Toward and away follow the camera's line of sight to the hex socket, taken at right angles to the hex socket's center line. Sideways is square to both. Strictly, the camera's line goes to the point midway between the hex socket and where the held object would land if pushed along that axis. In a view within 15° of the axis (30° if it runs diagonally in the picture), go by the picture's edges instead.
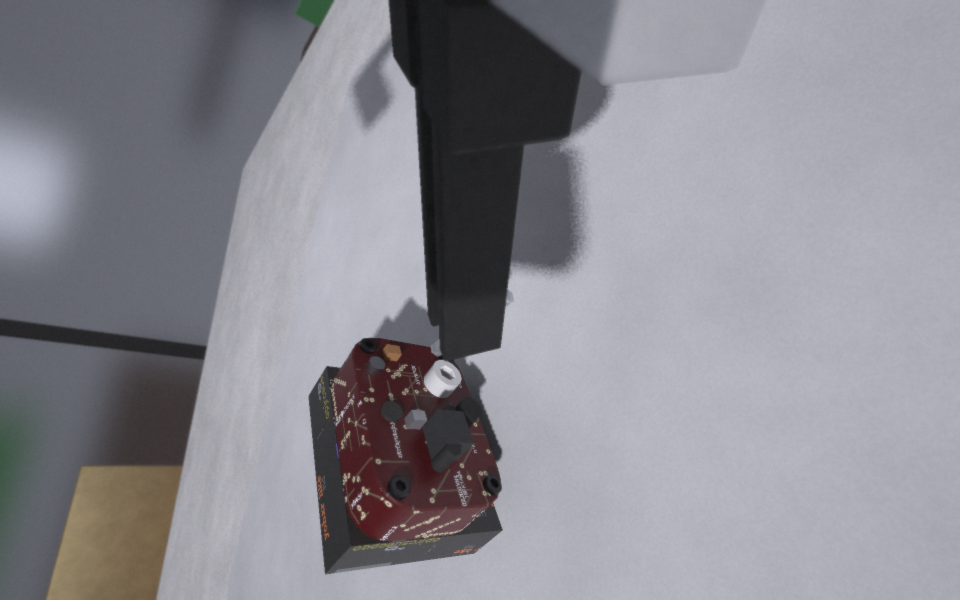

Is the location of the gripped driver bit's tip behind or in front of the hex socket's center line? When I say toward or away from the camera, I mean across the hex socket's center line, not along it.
In front
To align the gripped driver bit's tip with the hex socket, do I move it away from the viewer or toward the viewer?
Away
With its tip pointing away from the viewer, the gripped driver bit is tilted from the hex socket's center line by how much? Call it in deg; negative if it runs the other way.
14
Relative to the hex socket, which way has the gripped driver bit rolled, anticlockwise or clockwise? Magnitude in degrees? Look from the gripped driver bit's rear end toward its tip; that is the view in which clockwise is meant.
Unclear from this view: somewhere between 17° clockwise and 11° anticlockwise. I'd look again from closer, or from another side.
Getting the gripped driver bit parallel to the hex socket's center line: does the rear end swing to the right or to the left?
Left
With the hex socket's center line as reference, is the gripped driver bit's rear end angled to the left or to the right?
Right
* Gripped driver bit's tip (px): (436, 350)
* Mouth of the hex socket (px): (447, 372)
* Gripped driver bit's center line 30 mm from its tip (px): (501, 300)
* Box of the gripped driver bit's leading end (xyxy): [430, 343, 442, 356]
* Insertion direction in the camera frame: [-0.53, 0.70, 0.47]
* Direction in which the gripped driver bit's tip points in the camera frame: [-0.57, 0.48, 0.66]
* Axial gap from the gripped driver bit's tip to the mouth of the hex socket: 9.5 mm
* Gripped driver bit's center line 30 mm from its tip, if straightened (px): (494, 274)
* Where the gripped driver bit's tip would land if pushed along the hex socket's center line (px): (420, 371)
